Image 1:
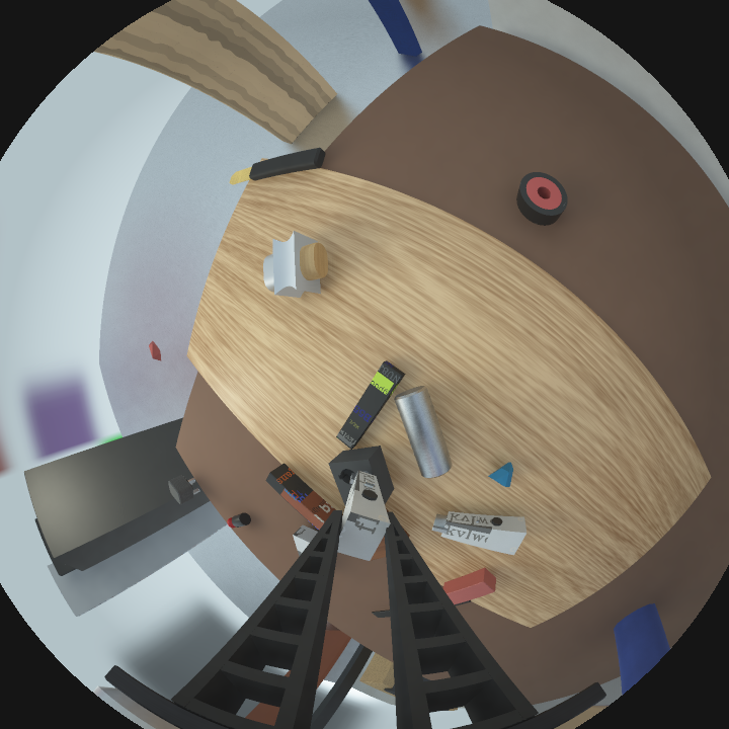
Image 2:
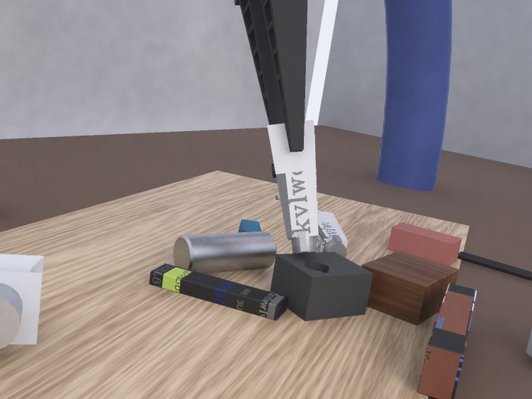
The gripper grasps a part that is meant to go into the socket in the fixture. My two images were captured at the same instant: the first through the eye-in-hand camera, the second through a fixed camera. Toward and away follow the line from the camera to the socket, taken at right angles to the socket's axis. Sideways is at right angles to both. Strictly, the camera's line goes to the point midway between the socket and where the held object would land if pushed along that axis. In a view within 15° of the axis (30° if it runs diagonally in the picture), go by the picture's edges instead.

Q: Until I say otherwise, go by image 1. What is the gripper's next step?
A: Swing the part's tail end 13° left and 21° farther from the camera, pivoting on its tip. Roll it 38° counterclockwise, as seen from its tail end. Shift the part 9 mm left and 10 mm farther from the camera. Then slide it straight in.
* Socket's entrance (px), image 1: (348, 476)
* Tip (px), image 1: (363, 478)
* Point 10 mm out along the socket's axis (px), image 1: (342, 483)
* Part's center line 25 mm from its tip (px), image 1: (362, 494)
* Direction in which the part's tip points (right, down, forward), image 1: [0.03, -0.01, 1.00]
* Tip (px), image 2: (304, 253)
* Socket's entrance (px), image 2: (316, 266)
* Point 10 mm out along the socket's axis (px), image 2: (320, 249)
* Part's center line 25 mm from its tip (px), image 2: (300, 209)
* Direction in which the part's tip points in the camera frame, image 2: [0.10, 0.99, -0.13]
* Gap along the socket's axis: 3 mm
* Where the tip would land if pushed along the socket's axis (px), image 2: (304, 257)
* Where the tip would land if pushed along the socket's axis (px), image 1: (364, 476)
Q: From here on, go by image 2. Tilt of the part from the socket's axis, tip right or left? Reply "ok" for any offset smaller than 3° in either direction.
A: Right
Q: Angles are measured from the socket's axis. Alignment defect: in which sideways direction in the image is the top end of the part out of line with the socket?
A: Left
